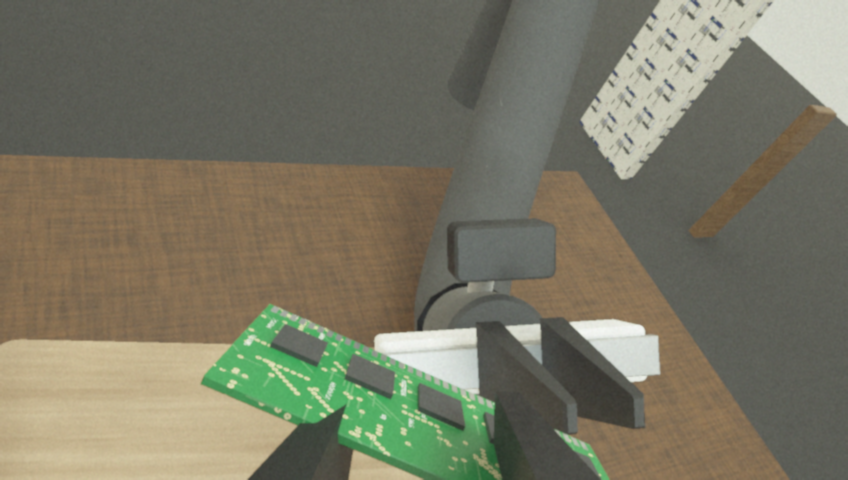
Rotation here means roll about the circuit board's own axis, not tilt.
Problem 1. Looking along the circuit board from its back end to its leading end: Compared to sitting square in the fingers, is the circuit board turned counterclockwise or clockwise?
Clockwise

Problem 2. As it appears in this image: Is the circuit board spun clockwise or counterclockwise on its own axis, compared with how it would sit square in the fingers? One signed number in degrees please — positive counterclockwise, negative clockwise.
-25
